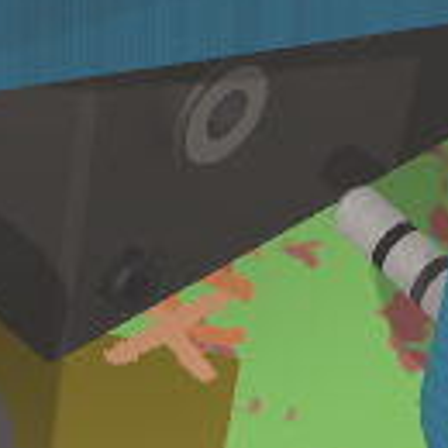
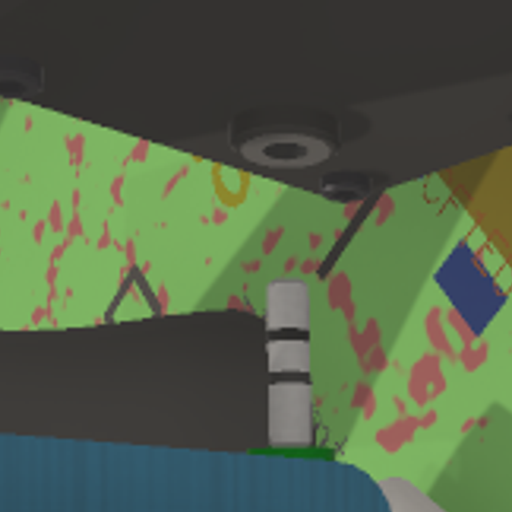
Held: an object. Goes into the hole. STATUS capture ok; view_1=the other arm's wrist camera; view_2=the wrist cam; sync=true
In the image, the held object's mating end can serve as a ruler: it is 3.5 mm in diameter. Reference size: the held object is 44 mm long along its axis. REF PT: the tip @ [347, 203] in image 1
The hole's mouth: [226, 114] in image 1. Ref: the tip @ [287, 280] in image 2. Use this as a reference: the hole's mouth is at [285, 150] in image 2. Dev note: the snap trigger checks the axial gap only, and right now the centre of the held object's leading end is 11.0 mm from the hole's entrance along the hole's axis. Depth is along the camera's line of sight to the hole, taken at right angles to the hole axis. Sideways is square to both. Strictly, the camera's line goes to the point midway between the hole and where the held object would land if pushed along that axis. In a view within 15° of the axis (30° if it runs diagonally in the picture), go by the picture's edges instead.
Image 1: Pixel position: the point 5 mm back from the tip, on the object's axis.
[401, 251]
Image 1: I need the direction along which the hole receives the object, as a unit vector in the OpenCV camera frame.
[-0.68, -0.44, 0.59]
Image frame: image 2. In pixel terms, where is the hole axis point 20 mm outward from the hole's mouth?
[289, 387]
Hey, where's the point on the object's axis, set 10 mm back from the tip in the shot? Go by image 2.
[289, 401]
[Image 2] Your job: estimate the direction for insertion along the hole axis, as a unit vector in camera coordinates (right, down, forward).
[-0.02, -1.00, 0.08]
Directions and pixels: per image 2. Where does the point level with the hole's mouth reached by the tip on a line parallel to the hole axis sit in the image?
[285, 150]
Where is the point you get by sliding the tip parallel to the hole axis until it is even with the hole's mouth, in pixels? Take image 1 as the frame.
[226, 114]
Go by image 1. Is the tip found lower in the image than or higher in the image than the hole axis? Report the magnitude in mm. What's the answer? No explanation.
0.0 mm
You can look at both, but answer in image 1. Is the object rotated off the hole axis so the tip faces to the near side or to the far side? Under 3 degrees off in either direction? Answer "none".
none
